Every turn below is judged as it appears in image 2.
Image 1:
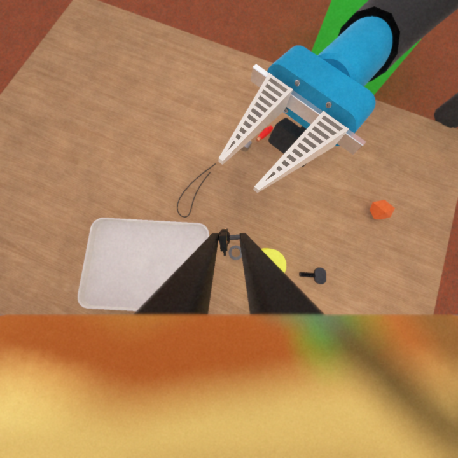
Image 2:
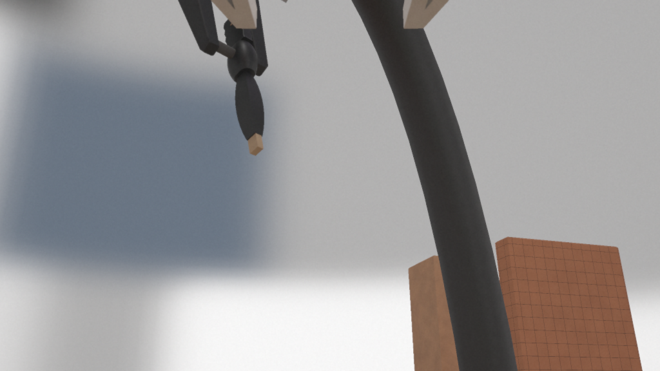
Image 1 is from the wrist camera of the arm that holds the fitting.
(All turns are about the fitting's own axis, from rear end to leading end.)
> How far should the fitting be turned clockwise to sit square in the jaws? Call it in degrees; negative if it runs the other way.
-4.1
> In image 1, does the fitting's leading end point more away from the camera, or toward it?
Away
